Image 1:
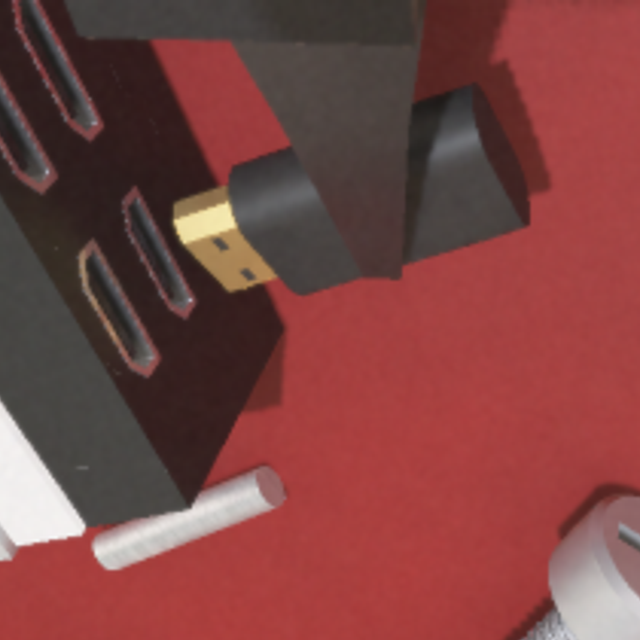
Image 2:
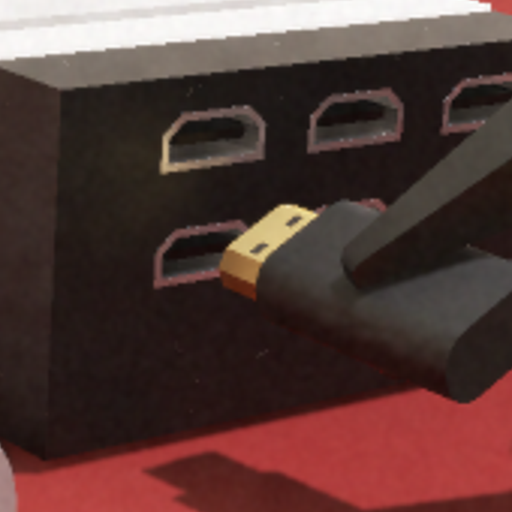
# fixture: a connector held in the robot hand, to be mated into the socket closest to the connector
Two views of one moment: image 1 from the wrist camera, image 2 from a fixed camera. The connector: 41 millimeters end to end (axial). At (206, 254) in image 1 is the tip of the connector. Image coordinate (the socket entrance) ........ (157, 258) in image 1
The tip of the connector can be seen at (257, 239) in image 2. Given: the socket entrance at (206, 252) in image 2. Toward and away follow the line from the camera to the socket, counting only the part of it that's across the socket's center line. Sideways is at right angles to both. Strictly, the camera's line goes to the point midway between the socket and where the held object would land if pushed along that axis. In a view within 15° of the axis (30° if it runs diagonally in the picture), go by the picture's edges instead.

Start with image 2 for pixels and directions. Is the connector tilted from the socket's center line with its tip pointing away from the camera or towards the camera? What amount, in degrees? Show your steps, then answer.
Tip at (257, 239)
30 mm back along its center line: (433, 311)
If it were straight, that would be at (424, 305)
The difference has a component of 10.4 px away from the camera
At about 5.74 px/mm, that's 10.4 / 5.74 = 1.8 mm
Its rear end leans asin(1.8 / 30) = 3° that way, so its tip points towards the camera
So: Towards, 3°

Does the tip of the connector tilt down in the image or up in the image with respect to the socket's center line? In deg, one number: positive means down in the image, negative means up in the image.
0

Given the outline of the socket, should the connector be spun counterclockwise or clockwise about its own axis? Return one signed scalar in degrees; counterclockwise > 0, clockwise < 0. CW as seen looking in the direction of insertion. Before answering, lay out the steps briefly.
Across its tip, its midline runs from (217, 271) to (295, 209)
Matched to the socket, that would run from (215, 247) to (297, 232)
So it's rolled about 26° counterclockwise
So: -26
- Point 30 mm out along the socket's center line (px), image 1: (364, 207)
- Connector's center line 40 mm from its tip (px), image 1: (497, 159)
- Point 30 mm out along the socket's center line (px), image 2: (365, 317)
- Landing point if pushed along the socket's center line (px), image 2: (211, 221)
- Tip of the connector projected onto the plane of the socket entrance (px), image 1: (145, 269)

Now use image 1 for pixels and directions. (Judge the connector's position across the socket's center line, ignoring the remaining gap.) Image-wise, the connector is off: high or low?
Low

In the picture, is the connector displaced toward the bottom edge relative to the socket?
Yes
